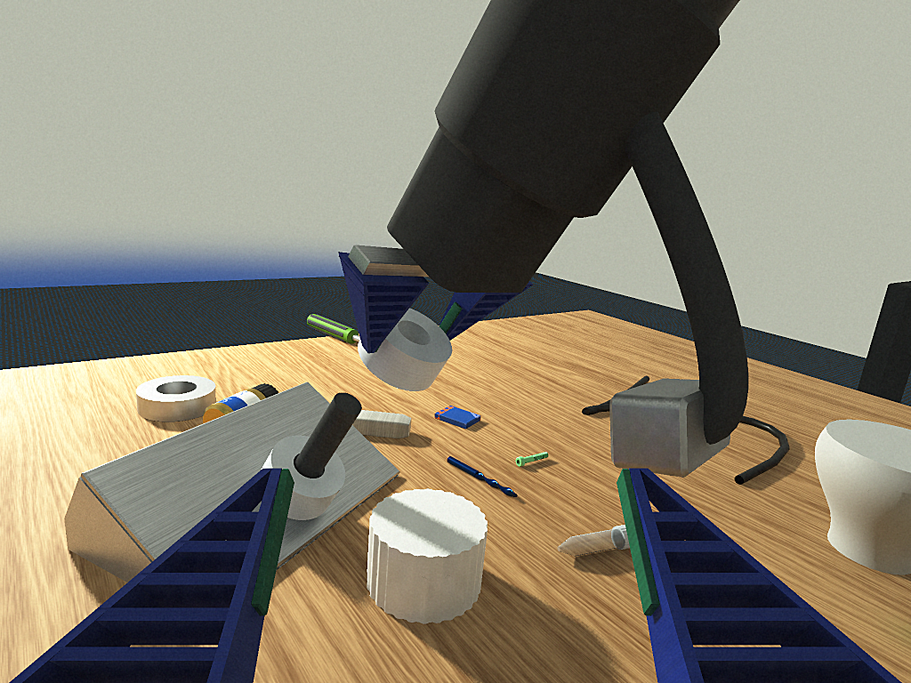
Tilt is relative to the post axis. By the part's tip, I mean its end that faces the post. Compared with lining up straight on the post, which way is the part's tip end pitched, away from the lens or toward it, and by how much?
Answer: Away from the lens, 2°

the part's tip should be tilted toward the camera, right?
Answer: yes

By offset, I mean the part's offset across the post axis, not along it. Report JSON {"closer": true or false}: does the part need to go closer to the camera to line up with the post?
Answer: {"closer": true}

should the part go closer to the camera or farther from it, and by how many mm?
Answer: closer to the camera, 11.7 mm

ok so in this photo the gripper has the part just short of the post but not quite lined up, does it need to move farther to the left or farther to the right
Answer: farther to the left

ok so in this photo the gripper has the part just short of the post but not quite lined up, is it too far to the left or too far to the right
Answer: too far to the right

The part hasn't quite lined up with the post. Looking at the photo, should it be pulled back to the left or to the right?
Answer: It should be pulled back to the left.
